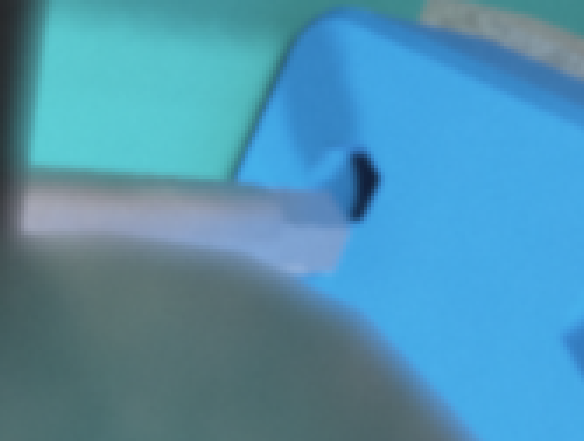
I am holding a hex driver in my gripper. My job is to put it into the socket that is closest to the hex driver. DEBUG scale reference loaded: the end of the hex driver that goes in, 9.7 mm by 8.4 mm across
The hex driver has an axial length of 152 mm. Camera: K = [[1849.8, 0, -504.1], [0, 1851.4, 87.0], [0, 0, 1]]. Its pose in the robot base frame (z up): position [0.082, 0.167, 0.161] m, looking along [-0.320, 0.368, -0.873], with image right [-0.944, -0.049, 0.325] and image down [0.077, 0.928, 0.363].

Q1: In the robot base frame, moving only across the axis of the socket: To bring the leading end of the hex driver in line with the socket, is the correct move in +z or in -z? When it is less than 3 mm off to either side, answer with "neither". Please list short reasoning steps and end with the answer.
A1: Move down in the image ≈ -5.8 mm, along [0.23, 0.93, 0.30]
Move away from the camera ≈ 2.3 mm, along [0.07, 0.29, -0.96]
z: -5.8 × 0.3 + 2.3 × -0.96 = -3.9 mm
Answer: -z
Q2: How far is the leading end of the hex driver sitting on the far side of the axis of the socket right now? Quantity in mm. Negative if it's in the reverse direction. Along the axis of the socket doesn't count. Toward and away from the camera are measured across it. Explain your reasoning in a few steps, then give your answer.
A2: Tip at [317, 232], socket at [342, 183]
Gap along the axis ≈ 5.0 mm
Pushed straight in, it lands at [351, 238]
Its miss has a component of 17.4 px towards the camera
Scale that way ≈ 7.55 px/mm
Offset = 17.4 / 7.55 = 2.3 mm
Answer: -2.3
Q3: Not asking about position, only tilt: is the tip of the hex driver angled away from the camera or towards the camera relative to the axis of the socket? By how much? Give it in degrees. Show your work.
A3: Tip at [317, 232]
30 mm back along its center line: [99, 217]
If it were straight, that would be at [101, 198]
The difference has a component of 1.4 px towards the camera
At about 6.97 px/mm, that's 1.4 / 6.97 = 0.2 mm
Its rear end leans asin(0.2 / 30) = 0° that way
Answer: 0°
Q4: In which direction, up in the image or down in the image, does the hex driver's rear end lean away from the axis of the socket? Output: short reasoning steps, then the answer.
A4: Tip at [317, 232]
30 mm back along its center line: [99, 217]
If it were straight, that would be at [101, 198]
The difference has a component of 19.6 px down in the image
At about 9.91 px/mm, that's 19.6 / 9.91 = 2.0 mm
Its rear end leans asin(2.0 / 30) = 4° that way, so its tip points up in the image
Answer: down
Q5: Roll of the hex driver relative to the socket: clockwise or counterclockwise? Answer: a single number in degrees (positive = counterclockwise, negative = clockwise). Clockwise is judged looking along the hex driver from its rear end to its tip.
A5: 0
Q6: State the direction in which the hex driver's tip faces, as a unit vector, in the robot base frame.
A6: [-0.98, 0.18, -0.03]
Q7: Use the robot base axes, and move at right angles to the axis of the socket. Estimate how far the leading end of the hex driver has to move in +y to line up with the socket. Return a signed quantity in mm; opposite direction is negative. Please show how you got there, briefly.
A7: Move down in the image ≈ -5.8 mm, along [0.23, 0.93, 0.30]
Move away from the camera ≈ 2.3 mm, along [0.07, 0.29, -0.96]
y: -5.8 × 0.93 + 2.3 × 0.29 = -4.7 mm
Answer: -4.7
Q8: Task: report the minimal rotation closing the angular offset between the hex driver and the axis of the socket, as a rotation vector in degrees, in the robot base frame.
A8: [0, 1, -4]
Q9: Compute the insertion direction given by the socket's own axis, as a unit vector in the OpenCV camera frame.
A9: [0.91, 0.15, 0.40]
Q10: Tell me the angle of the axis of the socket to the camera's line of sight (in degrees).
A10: 42
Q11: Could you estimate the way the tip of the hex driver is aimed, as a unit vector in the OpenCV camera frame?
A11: [0.91, 0.08, 0.40]
